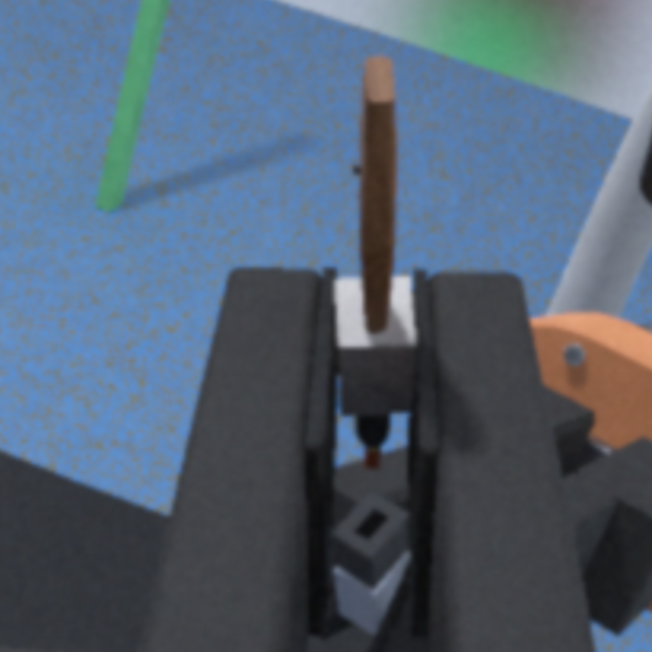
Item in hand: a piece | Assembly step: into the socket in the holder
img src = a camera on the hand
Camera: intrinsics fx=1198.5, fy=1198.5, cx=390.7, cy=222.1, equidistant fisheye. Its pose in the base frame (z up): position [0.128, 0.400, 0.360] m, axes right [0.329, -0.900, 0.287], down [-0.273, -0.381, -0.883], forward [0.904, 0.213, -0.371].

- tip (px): x=371, y=456
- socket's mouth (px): x=371, y=524
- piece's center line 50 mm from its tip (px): x=377, y=170
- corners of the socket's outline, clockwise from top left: x=373, y=508, x=388, y=517, x=368, y=540, x=353, y=531
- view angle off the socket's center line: 31°

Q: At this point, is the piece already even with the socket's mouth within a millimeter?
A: no
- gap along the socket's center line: 12.8 mm
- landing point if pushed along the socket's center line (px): x=375, y=511

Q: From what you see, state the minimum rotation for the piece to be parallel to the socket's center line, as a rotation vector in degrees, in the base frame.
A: [-4, 3, -2]

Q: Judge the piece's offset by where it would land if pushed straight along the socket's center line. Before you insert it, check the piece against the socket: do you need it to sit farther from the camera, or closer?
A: Closer

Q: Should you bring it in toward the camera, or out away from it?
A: In toward the camera

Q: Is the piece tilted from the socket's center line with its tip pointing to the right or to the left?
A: left

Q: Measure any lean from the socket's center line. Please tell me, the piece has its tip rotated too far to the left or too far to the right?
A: Too far to the left.

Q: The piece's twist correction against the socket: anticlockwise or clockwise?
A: The twist correction is clockwise.

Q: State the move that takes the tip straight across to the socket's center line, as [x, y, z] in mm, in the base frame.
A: [-1.8, -0.3, -0.8]

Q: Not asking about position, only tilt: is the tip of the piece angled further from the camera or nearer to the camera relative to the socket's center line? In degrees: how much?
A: further, 5°

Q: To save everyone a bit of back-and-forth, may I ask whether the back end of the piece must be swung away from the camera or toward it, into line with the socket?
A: Away

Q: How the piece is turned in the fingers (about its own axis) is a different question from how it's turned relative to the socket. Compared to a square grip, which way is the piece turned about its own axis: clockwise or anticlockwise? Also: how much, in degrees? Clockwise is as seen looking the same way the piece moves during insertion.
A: Hard to tell from this view: probably between 19° clockwise and 11° anticlockwise. A closer look or another angle would help.

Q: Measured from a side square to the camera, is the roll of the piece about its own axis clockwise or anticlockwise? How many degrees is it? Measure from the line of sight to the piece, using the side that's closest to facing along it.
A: Unclear from this view: somewhere between 11° clockwise and 18° anticlockwise. A closer look or another angle would help.

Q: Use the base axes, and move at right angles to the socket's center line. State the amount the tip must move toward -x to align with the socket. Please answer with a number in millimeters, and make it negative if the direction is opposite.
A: 1.8
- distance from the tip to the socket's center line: 2.0 mm
